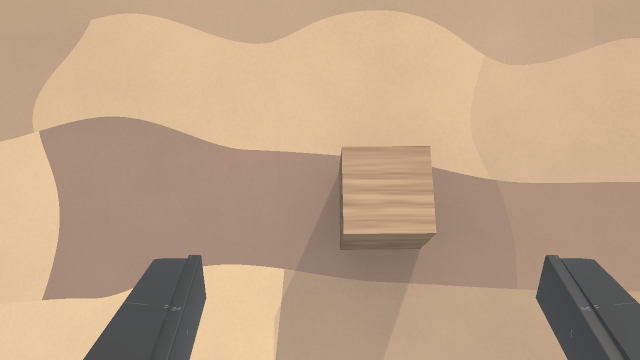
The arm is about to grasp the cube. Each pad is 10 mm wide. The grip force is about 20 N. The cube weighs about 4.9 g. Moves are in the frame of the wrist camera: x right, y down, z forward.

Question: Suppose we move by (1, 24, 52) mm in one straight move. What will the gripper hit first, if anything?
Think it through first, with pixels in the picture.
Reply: Path of the gripper's tip: (372, 276) to (359, 328)
Height above the table: 34 mm to -23 mm
After 31 mm, a finger hits the table at (495, 324).
Answer: The table
